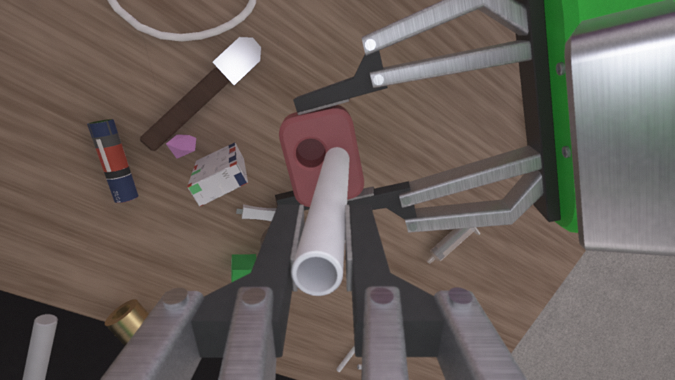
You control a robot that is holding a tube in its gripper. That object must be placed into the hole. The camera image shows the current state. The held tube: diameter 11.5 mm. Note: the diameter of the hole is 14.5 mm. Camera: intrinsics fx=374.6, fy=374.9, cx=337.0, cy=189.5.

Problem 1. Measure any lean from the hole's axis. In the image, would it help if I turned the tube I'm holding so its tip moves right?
No
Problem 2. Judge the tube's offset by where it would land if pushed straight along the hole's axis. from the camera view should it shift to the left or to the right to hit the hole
to the left
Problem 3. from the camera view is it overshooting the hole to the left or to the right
to the right
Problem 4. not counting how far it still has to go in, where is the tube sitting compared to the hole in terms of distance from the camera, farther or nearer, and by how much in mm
farther, 2.1 mm
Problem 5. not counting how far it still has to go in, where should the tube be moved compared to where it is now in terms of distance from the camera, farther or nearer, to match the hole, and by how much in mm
nearer, 2.1 mm
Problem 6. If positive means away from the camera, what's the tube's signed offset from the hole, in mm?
+2.1 mm
